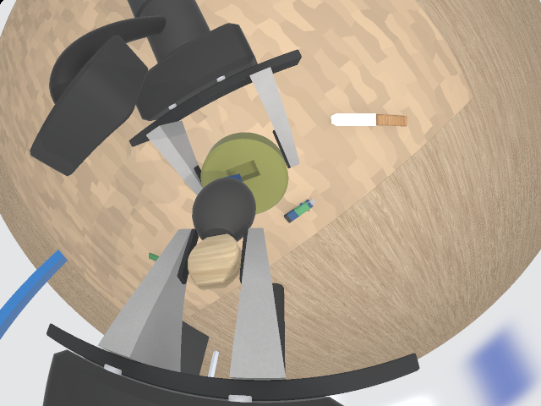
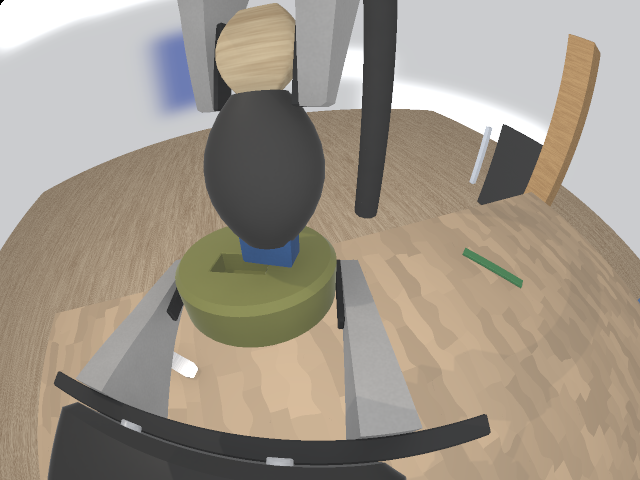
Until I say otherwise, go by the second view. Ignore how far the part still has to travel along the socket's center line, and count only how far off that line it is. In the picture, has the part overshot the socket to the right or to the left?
It has overshot to the right.
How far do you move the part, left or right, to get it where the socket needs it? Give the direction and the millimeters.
11 mm left
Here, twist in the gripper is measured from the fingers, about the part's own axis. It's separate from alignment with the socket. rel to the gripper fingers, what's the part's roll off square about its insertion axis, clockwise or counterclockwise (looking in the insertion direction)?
counterclockwise
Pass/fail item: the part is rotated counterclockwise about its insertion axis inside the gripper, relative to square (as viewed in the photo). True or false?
True
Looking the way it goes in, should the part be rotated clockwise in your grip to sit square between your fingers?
Yes
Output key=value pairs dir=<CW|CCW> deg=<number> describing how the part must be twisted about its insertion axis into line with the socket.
dir=CCW deg=8
